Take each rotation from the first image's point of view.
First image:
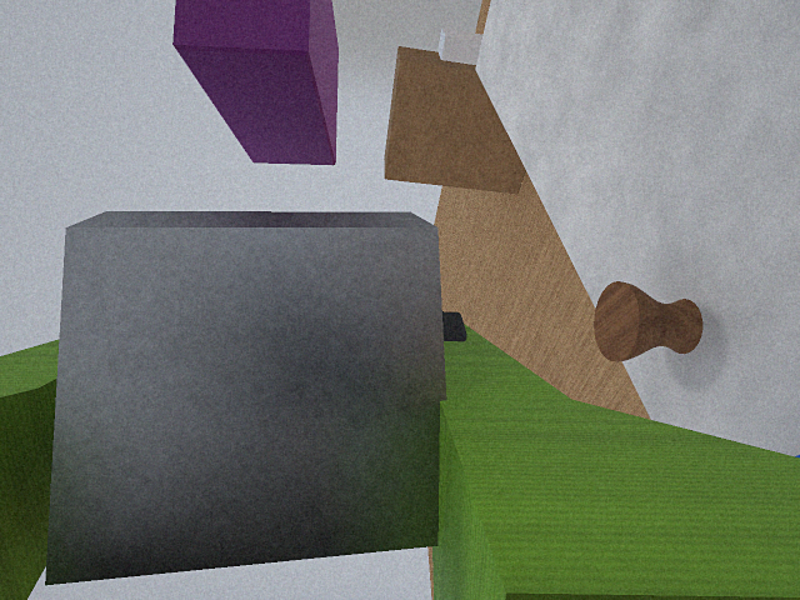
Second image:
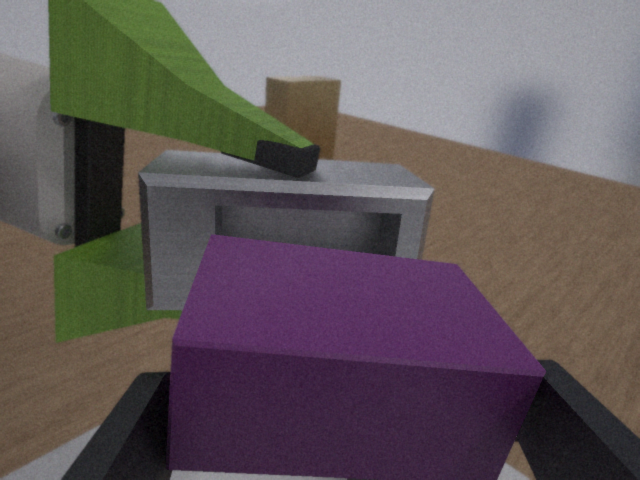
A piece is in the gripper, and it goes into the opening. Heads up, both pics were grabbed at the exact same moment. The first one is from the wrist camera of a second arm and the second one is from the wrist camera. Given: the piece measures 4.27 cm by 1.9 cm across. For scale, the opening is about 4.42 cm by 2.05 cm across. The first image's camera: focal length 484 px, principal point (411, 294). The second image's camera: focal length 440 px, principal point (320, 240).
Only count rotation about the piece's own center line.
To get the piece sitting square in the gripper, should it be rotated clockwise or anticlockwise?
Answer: clockwise
